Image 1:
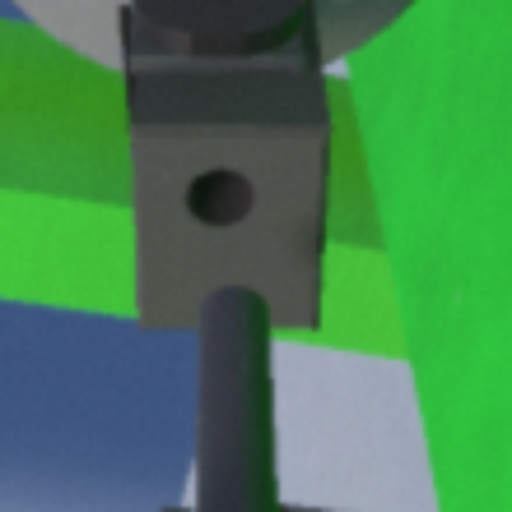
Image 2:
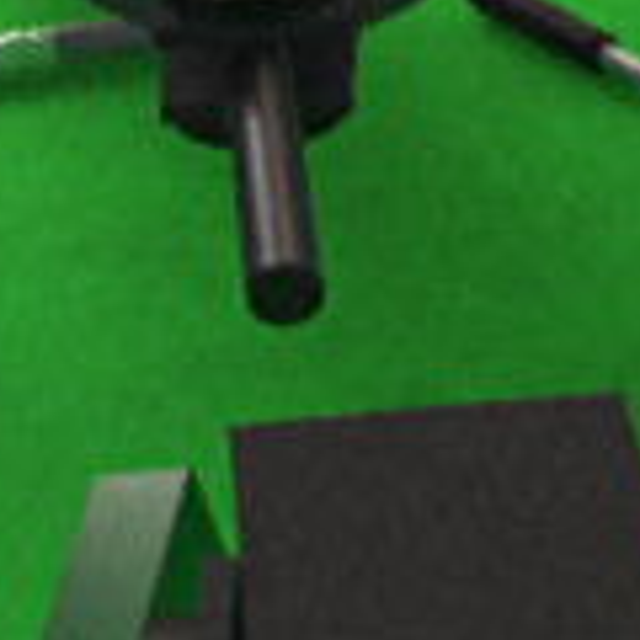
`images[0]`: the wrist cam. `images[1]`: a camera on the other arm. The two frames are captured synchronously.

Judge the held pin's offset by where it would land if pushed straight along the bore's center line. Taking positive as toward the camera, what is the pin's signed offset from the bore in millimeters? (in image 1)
+3.3 mm
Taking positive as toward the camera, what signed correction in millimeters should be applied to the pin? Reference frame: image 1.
-3.3 mm
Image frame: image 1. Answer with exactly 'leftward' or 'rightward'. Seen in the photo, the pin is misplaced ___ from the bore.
rightward
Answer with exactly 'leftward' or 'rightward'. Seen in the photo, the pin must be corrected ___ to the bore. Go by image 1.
leftward
